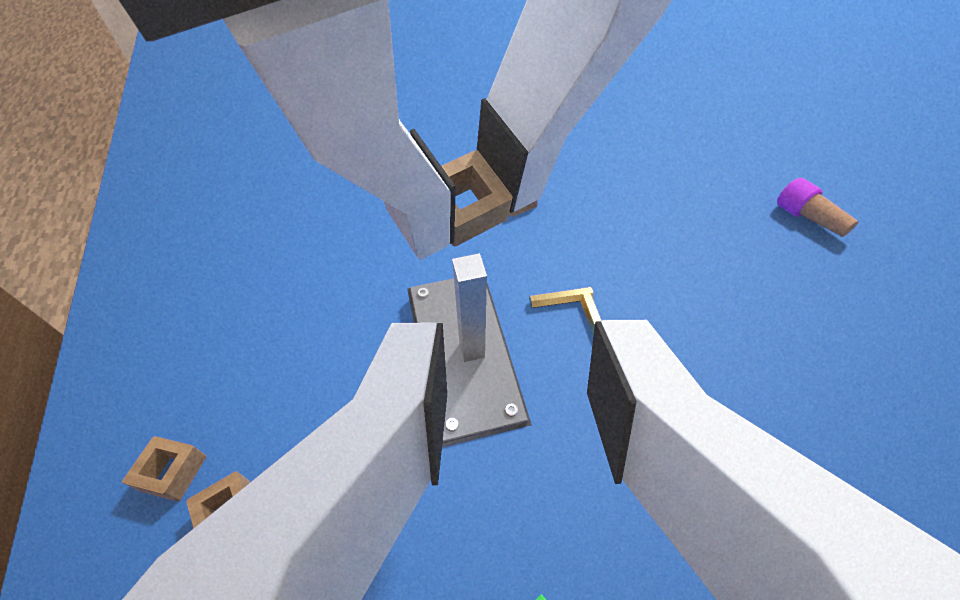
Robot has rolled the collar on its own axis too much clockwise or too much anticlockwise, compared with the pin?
anticlockwise
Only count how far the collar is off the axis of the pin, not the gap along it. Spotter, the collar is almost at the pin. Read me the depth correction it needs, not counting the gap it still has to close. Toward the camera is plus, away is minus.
+3 mm
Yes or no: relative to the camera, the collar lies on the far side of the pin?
Yes
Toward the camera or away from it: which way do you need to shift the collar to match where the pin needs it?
Toward
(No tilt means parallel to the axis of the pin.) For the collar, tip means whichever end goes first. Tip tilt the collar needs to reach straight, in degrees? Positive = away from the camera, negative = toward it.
-10.1°
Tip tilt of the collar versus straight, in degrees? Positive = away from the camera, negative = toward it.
+10.1°
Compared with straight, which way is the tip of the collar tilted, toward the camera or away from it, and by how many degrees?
Away from the camera, 10.1°
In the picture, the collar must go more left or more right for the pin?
More right
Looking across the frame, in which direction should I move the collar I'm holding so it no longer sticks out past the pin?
To the right.
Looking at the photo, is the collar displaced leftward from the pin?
Yes
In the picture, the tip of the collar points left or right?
left
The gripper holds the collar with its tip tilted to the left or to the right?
The tip is tilted to the left.
